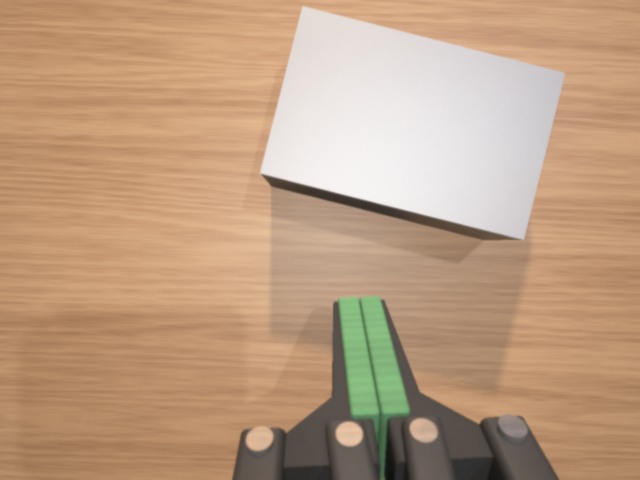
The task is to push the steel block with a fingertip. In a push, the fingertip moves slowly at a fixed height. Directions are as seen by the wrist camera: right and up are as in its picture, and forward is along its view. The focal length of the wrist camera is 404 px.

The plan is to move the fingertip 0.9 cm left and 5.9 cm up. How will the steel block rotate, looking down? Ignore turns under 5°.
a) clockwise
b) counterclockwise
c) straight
a
